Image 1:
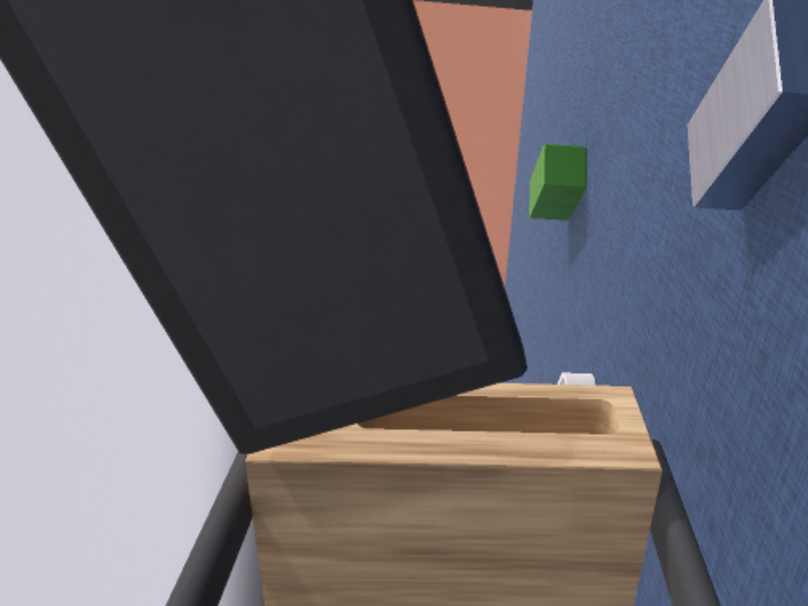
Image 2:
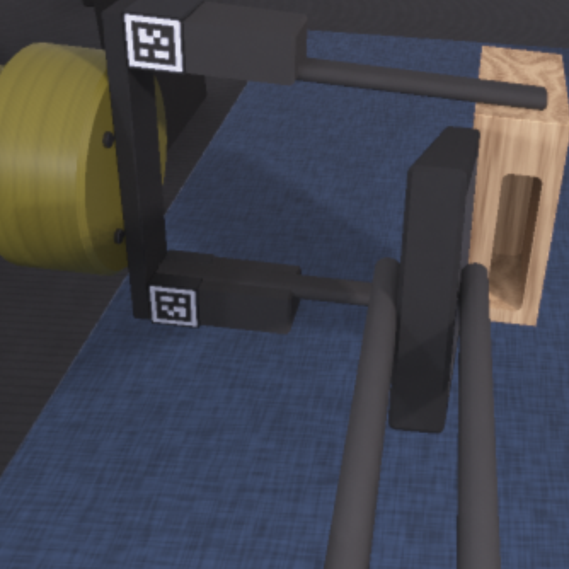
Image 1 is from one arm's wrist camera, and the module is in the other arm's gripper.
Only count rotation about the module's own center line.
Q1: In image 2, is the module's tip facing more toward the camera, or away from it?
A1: Away
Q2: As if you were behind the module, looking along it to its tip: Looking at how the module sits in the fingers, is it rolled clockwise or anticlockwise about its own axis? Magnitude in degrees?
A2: Clockwise, 1.2°
